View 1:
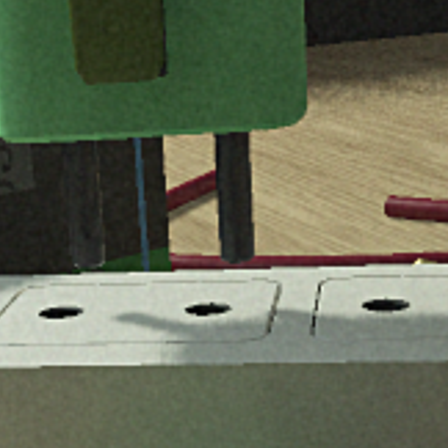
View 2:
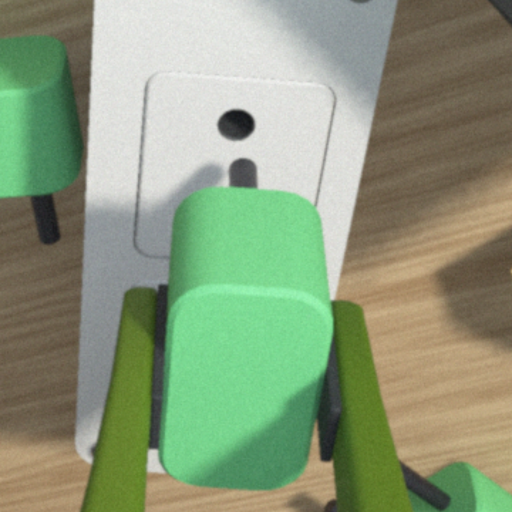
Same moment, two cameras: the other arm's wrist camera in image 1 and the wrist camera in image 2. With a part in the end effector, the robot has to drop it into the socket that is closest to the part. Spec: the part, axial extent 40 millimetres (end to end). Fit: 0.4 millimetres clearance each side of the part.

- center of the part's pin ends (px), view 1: (162, 262)
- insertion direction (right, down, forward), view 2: [0.07, -0.61, 0.79]

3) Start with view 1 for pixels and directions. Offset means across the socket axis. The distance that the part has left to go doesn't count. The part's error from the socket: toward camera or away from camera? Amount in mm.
Away from camera, 0.8 mm.

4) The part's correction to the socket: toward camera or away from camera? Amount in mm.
Toward camera, 0.8 mm.
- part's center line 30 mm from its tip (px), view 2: (239, 347)
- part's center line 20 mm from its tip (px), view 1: (152, 105)
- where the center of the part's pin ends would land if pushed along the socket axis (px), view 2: (236, 195)
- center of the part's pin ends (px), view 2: (237, 217)

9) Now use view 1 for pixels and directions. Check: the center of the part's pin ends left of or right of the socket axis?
right

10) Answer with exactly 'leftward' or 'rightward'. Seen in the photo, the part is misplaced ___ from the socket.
rightward
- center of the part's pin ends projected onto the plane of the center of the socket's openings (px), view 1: (165, 306)
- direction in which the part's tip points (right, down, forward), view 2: [0.07, -0.61, 0.79]
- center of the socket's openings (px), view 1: (133, 310)
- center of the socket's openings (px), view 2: (229, 175)
